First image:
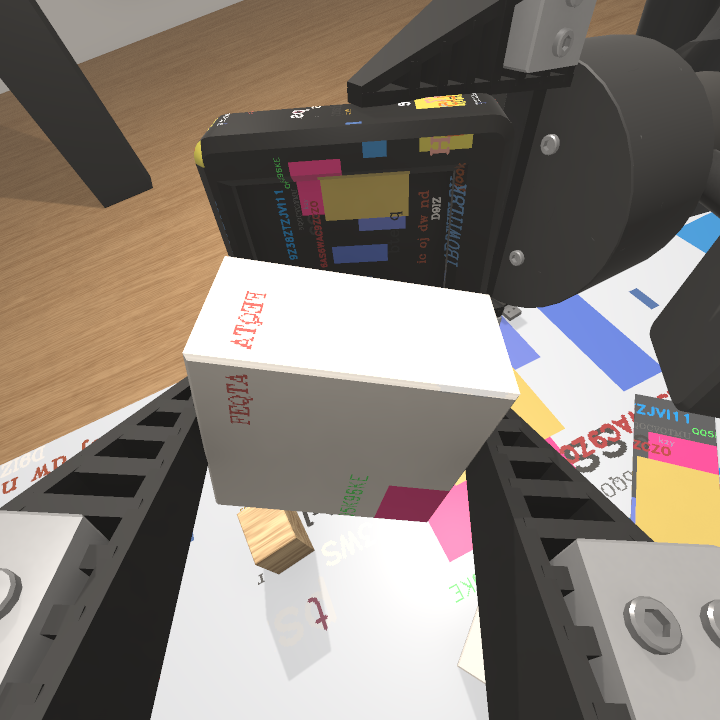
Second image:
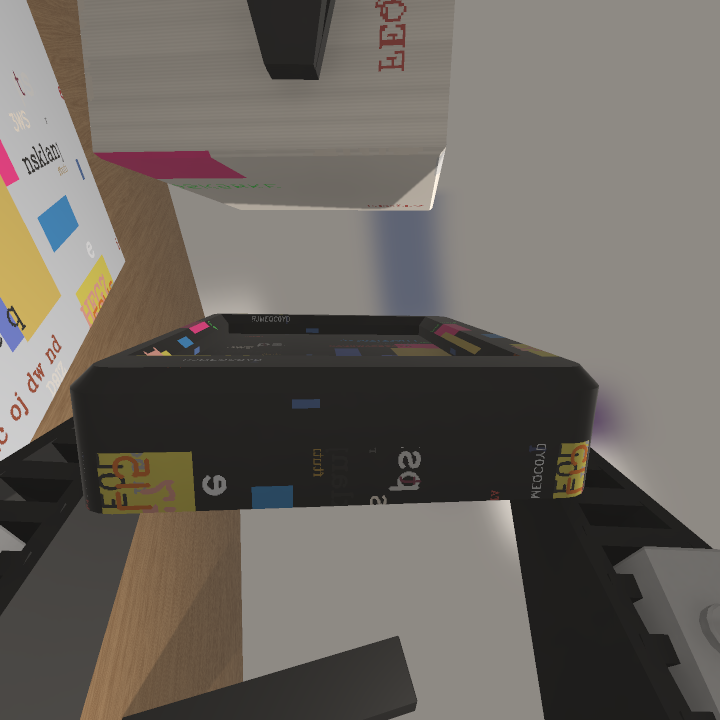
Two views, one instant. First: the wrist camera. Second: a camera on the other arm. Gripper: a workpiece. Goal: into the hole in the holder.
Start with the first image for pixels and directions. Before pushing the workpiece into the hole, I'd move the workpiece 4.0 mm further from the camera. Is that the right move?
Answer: Not yet. That move goes the wrong way. Roll the workpiece 14 deg anticlockwise, as seen from its rear end. Shift the workpiece 4.0 mm nearer to the camera. Then push it straight in.

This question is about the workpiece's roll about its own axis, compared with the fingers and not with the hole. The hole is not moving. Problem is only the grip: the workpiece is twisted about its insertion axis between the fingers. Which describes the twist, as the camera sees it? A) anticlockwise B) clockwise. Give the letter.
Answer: B

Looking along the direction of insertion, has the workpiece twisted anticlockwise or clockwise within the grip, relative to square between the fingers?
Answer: clockwise
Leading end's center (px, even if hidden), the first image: (344, 362)
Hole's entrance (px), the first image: (351, 277)
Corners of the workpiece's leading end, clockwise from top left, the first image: (230, 257), (483, 294), (418, 430), (242, 411)
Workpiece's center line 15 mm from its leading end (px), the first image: (340, 422)
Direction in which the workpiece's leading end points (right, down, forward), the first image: [0.02, -0.73, 0.68]
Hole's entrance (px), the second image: (328, 329)
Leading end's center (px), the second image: (307, 191)
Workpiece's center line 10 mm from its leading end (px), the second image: (307, 129)
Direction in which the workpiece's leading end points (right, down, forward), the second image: [-0.02, 0.98, 0.21]
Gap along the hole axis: 24.4 mm
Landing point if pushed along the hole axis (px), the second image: (307, 328)
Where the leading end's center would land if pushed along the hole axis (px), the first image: (348, 290)
